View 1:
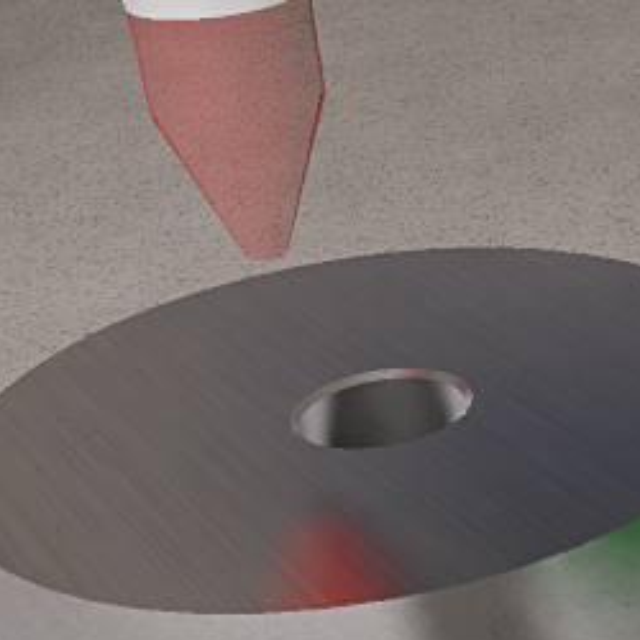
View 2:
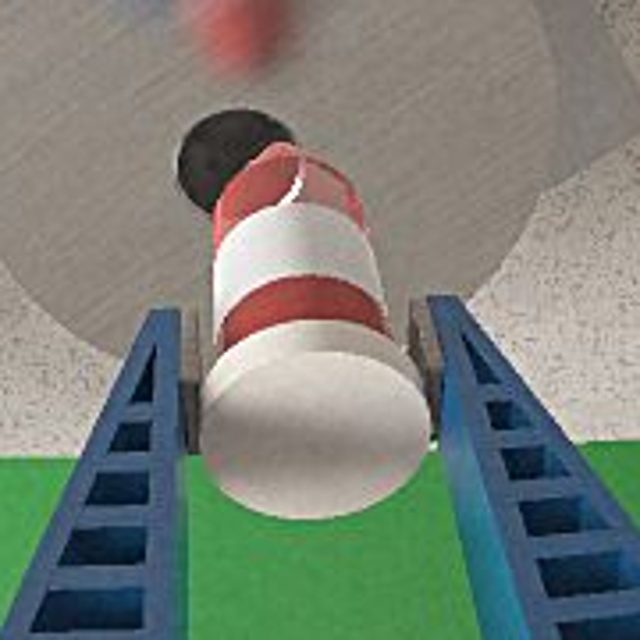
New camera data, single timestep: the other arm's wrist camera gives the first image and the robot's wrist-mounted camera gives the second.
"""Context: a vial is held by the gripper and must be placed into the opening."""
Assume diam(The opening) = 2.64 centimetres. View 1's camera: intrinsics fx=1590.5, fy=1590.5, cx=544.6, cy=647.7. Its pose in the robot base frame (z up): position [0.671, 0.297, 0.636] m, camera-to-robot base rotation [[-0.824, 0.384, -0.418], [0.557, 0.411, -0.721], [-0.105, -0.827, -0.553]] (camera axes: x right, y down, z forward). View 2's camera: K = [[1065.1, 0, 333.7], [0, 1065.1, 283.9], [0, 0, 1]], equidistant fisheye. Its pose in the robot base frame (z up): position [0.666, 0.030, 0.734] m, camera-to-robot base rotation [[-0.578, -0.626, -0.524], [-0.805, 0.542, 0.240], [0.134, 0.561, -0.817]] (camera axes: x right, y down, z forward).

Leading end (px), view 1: (267, 253)
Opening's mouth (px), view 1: (381, 406)
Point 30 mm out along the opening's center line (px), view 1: (348, 219)
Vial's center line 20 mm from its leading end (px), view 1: (242, 122)
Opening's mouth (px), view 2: (238, 169)
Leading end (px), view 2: (281, 156)
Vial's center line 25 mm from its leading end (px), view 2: (289, 228)
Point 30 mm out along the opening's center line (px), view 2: (247, 243)
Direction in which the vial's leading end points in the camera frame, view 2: [-0.10, -0.58, 0.81]
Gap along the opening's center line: 24 mm
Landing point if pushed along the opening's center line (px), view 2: (270, 104)
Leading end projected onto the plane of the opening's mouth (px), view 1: (296, 394)
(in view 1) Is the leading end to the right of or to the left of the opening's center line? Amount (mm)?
13 mm left
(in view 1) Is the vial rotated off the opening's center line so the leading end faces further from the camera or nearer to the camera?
Further
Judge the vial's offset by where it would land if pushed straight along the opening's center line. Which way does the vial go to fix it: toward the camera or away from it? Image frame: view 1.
Toward the camera, 10 mm.
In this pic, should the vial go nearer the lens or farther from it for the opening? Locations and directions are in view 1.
Nearer
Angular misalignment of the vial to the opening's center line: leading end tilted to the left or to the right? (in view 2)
Right
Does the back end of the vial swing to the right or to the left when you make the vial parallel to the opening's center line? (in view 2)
Right
